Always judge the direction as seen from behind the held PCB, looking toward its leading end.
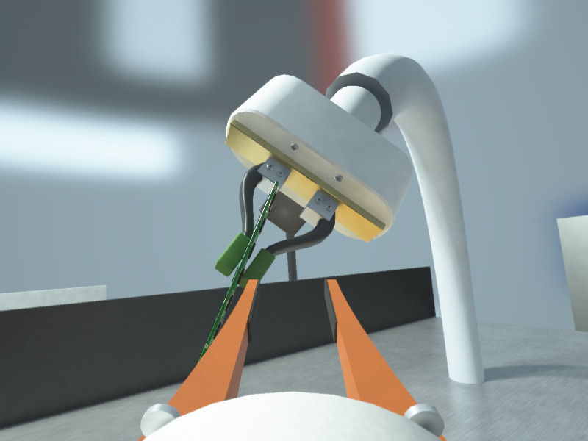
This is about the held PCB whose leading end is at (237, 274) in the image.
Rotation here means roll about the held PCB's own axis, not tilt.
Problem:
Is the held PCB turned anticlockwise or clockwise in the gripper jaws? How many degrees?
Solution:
12 degrees clockwise
